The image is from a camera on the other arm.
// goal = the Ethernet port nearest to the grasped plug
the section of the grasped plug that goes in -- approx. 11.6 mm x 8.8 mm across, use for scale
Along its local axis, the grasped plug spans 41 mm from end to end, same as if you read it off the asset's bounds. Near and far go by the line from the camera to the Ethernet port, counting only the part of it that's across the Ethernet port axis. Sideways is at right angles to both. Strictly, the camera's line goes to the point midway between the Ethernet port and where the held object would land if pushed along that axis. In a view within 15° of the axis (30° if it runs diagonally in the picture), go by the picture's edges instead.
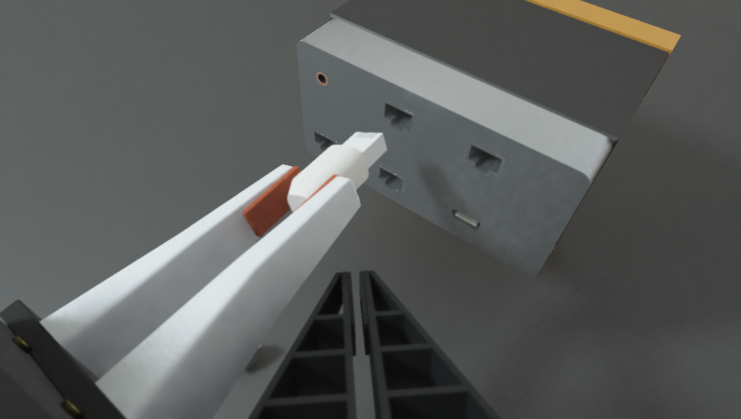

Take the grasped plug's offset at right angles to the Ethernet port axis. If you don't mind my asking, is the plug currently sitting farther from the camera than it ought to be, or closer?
closer
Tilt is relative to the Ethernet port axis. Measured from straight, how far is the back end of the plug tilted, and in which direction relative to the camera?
7°, toward the camera
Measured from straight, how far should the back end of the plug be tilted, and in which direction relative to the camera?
7°, away from the camera
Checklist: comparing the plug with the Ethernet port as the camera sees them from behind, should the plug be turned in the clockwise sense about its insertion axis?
Yes
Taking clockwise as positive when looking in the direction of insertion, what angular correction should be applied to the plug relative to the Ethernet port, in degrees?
24°
